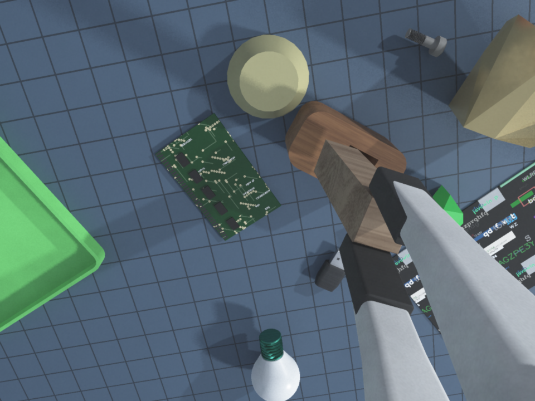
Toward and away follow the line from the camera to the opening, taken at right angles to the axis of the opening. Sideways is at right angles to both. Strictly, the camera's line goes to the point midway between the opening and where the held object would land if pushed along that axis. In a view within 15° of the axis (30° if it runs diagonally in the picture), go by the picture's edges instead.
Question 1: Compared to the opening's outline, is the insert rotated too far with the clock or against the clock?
against
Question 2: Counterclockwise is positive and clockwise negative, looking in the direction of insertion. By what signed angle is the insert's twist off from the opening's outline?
+9.7°
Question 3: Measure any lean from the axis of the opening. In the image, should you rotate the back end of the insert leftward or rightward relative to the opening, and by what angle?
Leftward, 2.8°
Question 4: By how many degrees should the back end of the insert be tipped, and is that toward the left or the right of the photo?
2.8°, toward the left.
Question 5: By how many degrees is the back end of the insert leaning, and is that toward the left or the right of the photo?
2.8°, toward the right.
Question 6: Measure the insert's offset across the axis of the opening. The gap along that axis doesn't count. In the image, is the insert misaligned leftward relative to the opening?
Yes
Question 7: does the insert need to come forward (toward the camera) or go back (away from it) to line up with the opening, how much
back, 14.4 mm
